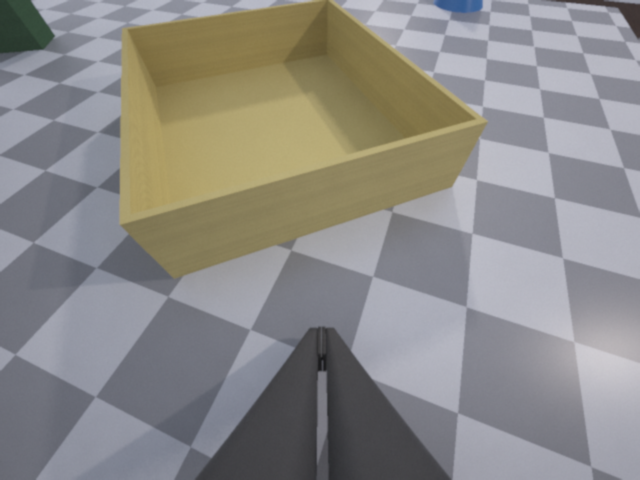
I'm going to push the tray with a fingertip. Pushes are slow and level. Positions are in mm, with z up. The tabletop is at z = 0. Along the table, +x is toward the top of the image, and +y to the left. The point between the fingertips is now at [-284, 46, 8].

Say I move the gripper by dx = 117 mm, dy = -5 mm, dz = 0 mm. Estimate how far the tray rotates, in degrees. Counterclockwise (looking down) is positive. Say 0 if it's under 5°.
9

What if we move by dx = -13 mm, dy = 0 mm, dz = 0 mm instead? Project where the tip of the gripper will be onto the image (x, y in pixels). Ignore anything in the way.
[321, 365]

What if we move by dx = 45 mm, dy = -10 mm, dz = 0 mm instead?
[339, 248]
